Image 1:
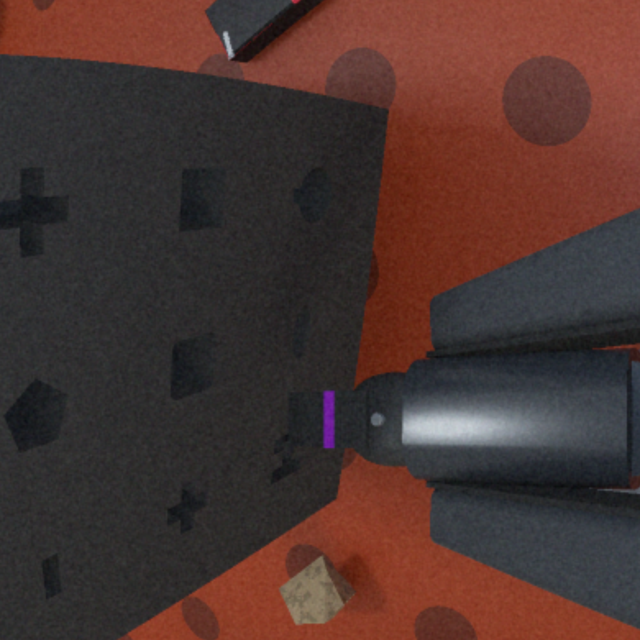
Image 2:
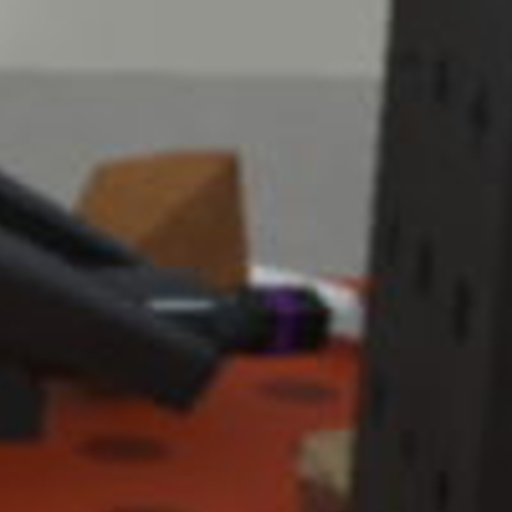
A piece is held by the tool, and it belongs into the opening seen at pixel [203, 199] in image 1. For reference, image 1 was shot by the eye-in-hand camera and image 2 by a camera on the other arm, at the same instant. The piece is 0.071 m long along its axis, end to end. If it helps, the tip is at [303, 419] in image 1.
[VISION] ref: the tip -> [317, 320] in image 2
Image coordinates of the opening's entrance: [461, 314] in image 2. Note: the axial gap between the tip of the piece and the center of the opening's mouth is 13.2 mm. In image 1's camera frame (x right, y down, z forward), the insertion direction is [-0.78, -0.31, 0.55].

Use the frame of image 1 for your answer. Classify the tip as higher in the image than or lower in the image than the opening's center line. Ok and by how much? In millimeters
25 mm lower

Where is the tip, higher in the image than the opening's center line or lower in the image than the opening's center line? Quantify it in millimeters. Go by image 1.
25 mm lower

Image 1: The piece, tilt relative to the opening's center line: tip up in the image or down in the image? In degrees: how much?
18.0° down

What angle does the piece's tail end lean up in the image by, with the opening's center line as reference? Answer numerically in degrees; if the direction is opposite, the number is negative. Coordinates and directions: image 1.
18.0

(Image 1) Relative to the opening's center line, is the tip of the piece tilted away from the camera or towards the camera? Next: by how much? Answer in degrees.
9.0° away

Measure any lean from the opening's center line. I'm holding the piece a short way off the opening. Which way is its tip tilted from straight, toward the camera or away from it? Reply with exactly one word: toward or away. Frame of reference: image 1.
away

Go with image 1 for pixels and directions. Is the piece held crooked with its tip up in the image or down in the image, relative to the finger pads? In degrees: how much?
0.0°

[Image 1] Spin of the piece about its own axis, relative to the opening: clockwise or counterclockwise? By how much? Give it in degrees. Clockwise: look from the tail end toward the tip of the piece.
15.7° clockwise

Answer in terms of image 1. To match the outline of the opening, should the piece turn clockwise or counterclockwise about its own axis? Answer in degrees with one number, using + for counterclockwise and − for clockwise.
15.7

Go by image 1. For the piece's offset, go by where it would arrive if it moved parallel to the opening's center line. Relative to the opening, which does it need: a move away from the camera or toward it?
toward

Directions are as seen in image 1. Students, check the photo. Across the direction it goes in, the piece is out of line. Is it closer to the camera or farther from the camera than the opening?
Farther
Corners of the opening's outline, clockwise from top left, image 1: [182, 168], [226, 168], [222, 227], [178, 232]
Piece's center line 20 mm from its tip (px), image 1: [429, 419]
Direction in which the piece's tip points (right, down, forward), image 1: [-0.73, 0.01, 0.68]
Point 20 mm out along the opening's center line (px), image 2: [306, 308]
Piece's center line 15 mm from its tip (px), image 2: [222, 321]
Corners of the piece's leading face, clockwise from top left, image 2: [312, 284], [335, 310], [322, 356], [300, 329]
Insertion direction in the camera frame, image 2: [0.99, 0.04, 0.15]
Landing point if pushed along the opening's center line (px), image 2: [410, 323]
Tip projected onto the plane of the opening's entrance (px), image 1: [233, 391]
